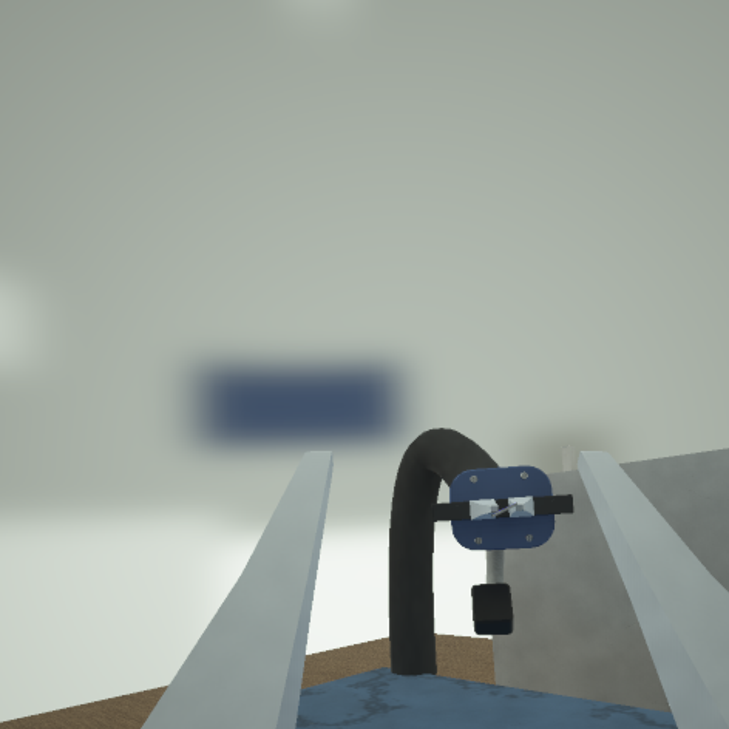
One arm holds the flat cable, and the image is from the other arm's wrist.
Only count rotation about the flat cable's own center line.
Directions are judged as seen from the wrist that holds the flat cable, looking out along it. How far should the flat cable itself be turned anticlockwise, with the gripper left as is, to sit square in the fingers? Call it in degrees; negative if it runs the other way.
23
